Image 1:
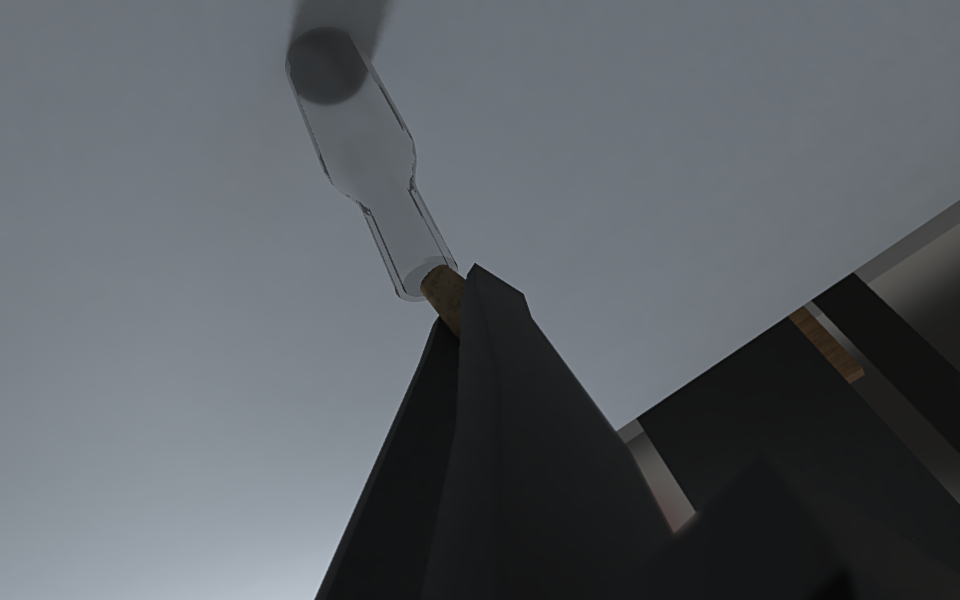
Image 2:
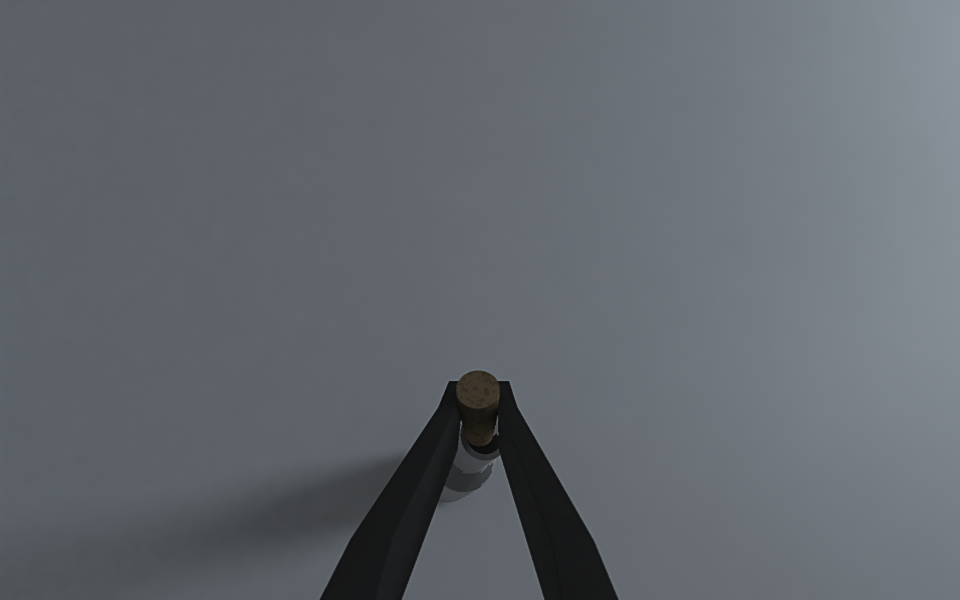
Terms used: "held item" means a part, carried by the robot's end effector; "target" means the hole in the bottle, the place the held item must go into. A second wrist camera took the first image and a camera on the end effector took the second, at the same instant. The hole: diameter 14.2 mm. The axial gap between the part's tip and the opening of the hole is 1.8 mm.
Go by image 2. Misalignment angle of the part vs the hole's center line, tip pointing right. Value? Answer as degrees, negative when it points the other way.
11
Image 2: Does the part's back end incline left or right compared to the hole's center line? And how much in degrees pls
left, 11°
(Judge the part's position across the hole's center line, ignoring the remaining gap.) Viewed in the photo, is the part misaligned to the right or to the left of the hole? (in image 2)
Left
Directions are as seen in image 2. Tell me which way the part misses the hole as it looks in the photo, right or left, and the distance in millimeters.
Left, 2.3 millimeters
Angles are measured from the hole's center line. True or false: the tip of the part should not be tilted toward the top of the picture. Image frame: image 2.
False
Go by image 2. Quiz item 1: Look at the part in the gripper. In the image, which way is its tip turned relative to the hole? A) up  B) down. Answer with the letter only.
B
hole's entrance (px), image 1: (427, 279)
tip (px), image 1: (434, 279)
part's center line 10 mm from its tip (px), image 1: (458, 302)
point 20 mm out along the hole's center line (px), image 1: (453, 336)
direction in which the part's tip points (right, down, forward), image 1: [-0.66, -0.63, 0.39]
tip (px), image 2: (479, 433)
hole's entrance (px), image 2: (484, 434)
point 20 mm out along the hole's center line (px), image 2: (495, 423)
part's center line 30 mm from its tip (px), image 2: (478, 392)
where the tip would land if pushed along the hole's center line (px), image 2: (478, 434)
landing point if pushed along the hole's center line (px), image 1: (432, 274)
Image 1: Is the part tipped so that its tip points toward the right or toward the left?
Its tip points toward the left.
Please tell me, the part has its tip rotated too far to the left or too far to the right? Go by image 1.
Too far to the left.
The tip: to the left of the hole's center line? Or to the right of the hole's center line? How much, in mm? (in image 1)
right, 1.9 mm
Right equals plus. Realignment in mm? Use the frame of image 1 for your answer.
-1.9 mm
